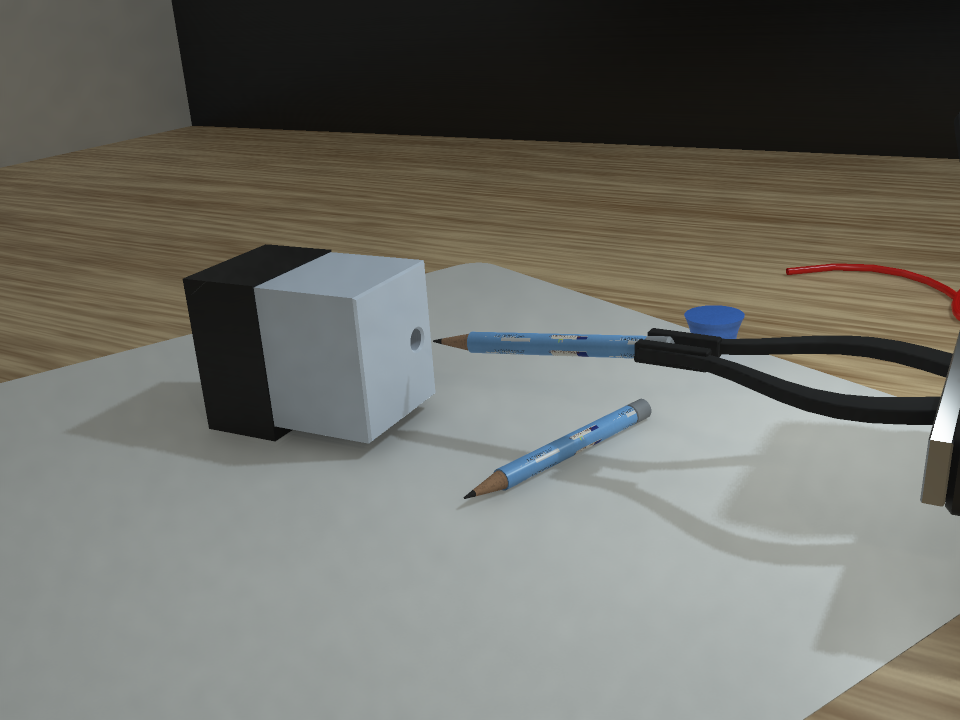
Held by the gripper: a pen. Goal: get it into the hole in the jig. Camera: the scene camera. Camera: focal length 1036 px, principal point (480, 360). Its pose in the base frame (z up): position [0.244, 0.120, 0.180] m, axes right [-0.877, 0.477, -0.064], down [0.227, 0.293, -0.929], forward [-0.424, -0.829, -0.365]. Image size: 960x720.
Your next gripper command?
Tilt the pen's back end 5° toward the bottom of the picture, pivoting on its leading end. Shift the pen 5 mm to the far side. Then guide it straight in.
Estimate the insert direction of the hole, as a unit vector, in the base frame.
[0.56, -0.83, 0.00]
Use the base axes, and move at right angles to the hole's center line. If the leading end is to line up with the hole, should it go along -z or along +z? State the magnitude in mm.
2 mm -z
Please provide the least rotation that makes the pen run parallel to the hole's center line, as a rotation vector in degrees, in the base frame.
[-4, -3, 0]
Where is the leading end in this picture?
(433, 341)
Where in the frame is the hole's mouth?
(417, 339)
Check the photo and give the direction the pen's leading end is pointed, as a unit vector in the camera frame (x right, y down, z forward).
[-0.88, -0.03, 0.48]
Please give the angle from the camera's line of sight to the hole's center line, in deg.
59
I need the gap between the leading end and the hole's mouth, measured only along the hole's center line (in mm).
10
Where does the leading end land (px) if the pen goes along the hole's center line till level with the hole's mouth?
(411, 338)
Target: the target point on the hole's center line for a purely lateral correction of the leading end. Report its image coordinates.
(439, 342)
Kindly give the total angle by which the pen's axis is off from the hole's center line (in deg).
5
